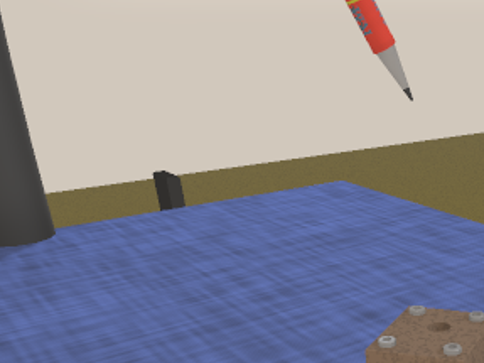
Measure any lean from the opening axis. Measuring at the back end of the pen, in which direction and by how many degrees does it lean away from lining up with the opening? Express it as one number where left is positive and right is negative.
+25°
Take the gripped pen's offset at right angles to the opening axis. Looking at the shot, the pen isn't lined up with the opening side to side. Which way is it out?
Left
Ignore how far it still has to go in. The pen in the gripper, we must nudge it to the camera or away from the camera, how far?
Away from the camera, 3.2 mm.
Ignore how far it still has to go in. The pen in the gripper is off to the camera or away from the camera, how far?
To the camera, 3.2 mm.
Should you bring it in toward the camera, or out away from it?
Out away from it
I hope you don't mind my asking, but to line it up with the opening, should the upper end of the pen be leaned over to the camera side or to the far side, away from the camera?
Far side
